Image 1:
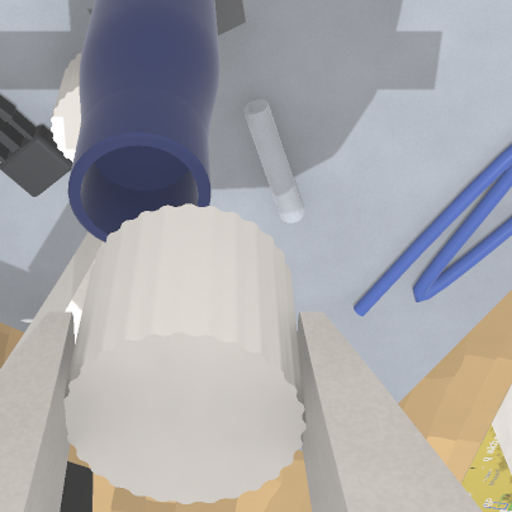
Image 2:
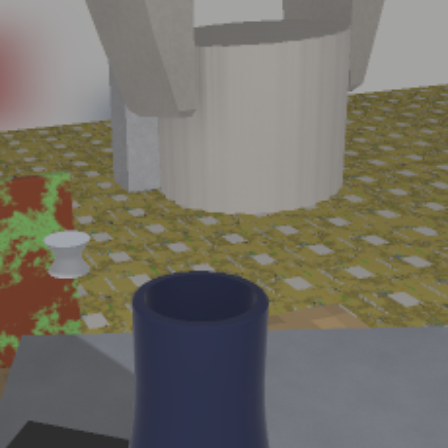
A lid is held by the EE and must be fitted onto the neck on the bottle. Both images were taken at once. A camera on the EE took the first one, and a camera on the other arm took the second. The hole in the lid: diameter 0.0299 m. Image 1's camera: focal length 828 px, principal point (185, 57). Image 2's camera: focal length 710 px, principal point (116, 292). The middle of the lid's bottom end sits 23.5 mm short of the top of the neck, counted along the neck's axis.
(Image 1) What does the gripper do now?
Swing the lid's back end 3 degrees right, pivoting on its leading end. Move the lid 1.04 cm left and 0.21 cm towards the camera. Then push it straight on.
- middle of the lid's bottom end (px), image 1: (191, 286)
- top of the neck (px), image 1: (139, 195)
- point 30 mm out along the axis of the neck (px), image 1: (130, 300)
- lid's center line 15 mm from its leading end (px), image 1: (187, 350)
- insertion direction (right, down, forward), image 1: [0.00, -0.44, 0.90]
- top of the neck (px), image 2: (199, 296)
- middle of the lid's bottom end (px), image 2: (249, 183)
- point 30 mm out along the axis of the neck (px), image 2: (200, 157)
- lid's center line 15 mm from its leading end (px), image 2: (249, 108)
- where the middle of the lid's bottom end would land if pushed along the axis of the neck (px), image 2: (245, 289)
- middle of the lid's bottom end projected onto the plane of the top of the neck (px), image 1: (190, 206)
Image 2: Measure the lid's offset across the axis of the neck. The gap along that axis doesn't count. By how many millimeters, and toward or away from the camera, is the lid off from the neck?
4.2 mm away from the camera.
